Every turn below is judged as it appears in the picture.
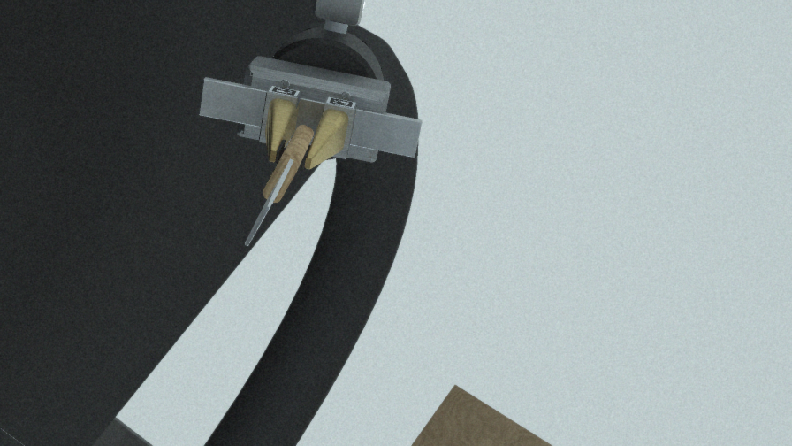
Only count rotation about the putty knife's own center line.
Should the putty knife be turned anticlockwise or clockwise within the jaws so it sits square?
anticlockwise

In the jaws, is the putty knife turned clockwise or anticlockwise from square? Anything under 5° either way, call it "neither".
clockwise
